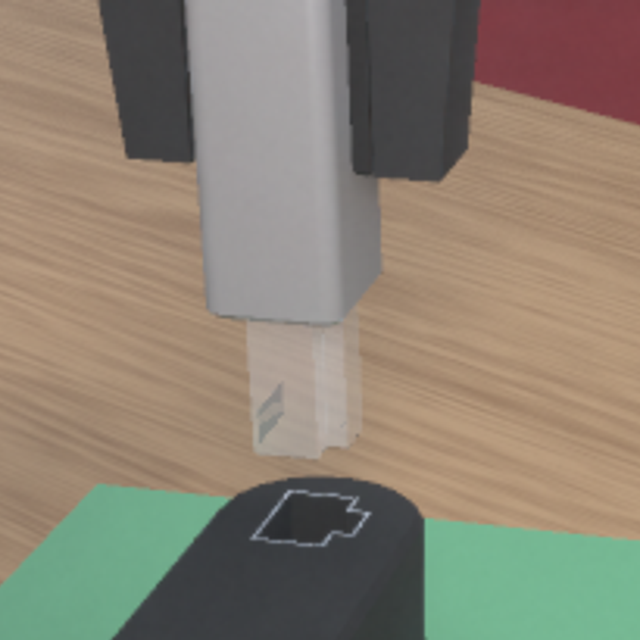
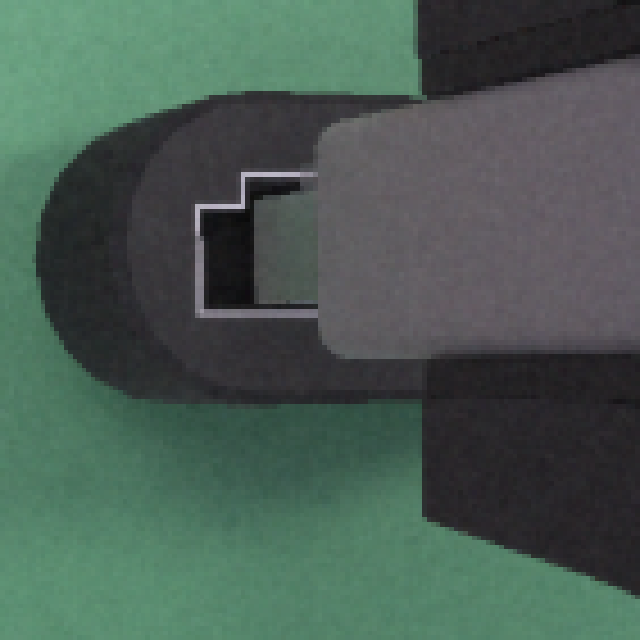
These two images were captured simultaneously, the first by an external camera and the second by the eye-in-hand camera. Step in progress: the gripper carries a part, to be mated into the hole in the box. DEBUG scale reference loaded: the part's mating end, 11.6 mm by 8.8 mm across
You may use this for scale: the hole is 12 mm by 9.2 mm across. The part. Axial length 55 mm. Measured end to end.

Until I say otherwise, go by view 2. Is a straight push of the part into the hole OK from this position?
Yes. It's lined up and straight, so push it straight in.

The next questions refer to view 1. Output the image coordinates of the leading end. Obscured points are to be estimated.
(303, 436)

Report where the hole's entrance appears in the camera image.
(305, 518)

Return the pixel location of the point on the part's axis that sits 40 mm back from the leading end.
(283, 40)

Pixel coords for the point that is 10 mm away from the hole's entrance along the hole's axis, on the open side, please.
(302, 427)

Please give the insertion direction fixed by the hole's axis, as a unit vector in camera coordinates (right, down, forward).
[-0.03, 0.87, 0.48]

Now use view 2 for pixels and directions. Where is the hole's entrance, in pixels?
(282, 259)

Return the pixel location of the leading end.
(335, 252)

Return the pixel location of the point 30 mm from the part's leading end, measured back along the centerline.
(569, 227)

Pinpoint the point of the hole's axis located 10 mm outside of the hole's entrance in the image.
(341, 252)

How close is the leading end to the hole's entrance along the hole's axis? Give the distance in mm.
9.1 mm

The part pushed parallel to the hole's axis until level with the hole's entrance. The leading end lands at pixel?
(281, 259)

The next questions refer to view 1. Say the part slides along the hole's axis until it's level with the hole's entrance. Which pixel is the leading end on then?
(306, 518)

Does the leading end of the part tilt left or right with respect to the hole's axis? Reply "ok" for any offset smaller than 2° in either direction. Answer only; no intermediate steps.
ok

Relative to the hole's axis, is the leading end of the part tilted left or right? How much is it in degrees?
right, 1°
